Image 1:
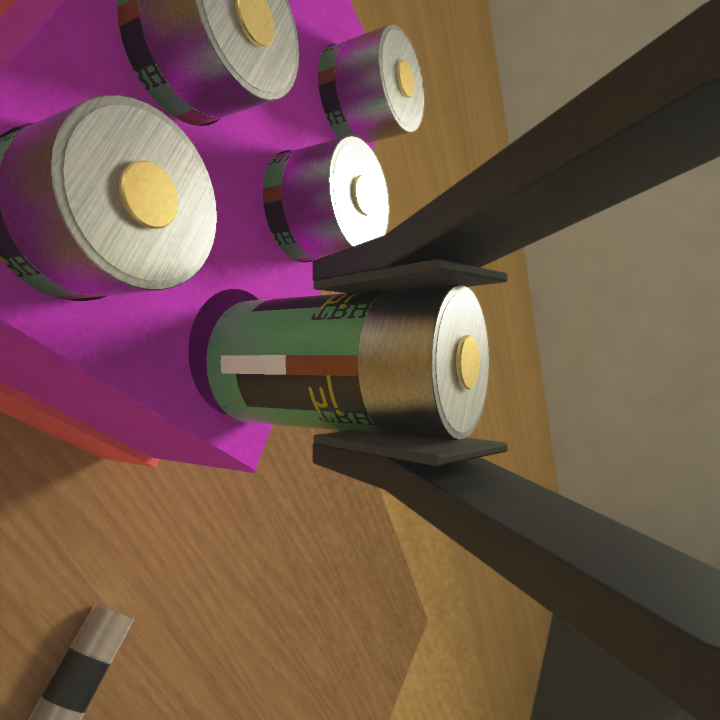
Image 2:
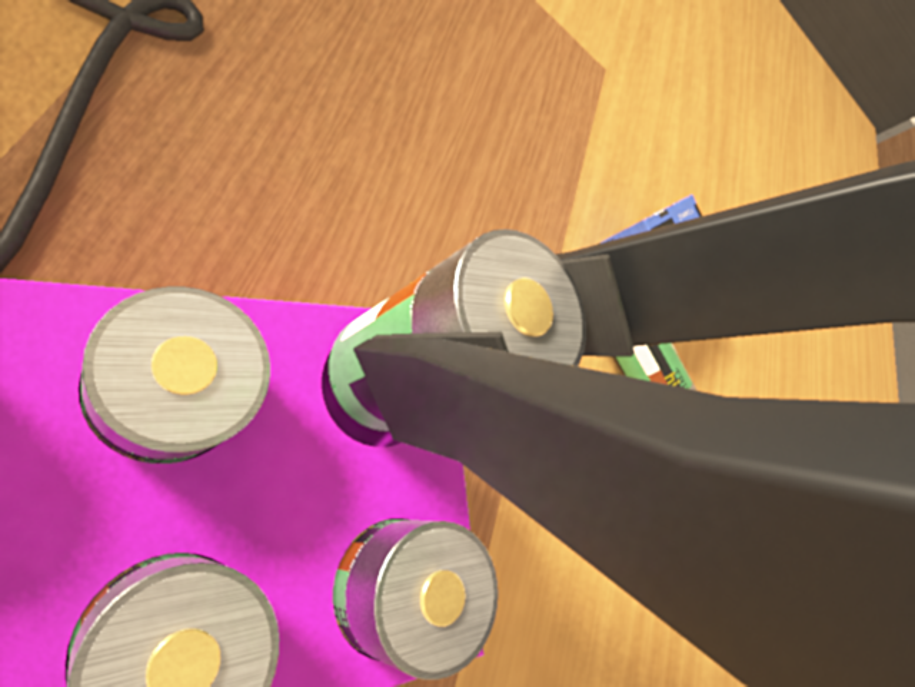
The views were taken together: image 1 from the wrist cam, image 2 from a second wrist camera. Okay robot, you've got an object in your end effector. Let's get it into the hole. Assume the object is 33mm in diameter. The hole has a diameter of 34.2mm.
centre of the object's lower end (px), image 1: (252, 361)
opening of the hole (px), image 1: (238, 352)
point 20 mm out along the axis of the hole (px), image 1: (296, 351)
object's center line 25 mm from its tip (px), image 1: (326, 361)
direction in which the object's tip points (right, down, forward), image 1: [-0.85, 0.00, 0.53]
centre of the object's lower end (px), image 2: (384, 371)
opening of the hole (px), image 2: (379, 386)
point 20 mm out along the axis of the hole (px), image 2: (414, 371)
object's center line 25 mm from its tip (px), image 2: (430, 351)
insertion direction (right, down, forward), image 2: [-0.55, 0.25, 0.80]
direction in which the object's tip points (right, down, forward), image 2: [-0.56, 0.24, 0.80]
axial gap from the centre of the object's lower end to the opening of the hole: 2.3 mm
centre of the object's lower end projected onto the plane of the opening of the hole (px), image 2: (381, 373)
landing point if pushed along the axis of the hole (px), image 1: (245, 361)

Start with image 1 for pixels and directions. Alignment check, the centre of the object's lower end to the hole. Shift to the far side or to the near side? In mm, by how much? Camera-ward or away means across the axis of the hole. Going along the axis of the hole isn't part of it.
near side, 2.7 mm
